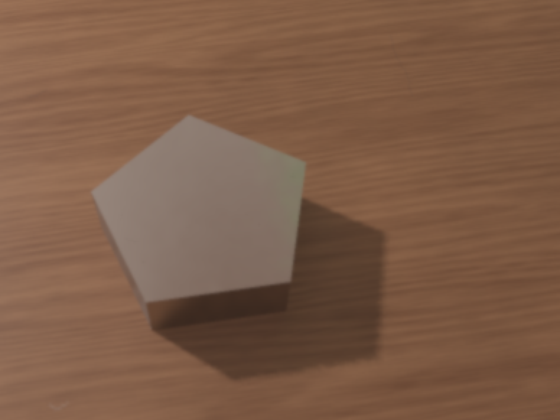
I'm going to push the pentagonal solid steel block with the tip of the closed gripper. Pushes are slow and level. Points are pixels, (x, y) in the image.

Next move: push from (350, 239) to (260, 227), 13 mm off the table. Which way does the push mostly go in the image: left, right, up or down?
left

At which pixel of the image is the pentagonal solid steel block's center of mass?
(205, 223)

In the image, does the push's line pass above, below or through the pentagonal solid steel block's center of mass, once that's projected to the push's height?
Through it

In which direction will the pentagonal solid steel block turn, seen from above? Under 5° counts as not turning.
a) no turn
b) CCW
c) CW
a
